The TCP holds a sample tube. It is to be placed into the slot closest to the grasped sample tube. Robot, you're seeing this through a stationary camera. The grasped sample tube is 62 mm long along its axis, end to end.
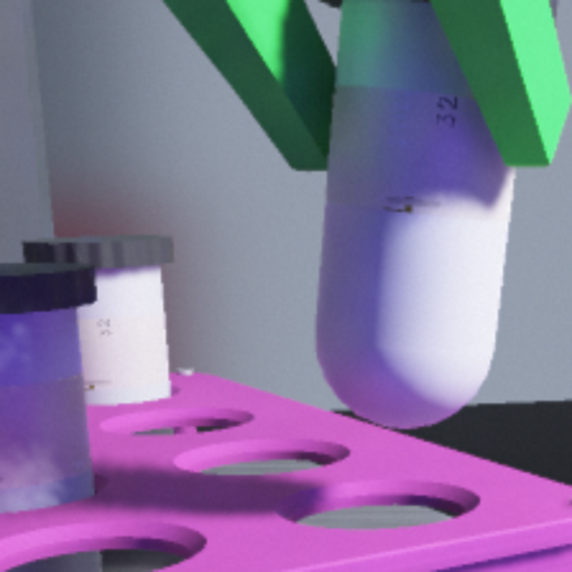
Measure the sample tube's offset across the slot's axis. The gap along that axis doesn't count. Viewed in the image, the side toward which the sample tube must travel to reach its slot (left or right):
Left

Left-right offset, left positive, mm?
-3 mm

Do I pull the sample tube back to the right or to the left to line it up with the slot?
left

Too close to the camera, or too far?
Too close.

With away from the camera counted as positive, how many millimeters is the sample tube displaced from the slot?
-3 mm

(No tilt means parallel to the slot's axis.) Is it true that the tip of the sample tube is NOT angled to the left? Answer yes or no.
no

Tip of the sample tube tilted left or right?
Left

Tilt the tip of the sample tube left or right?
Right
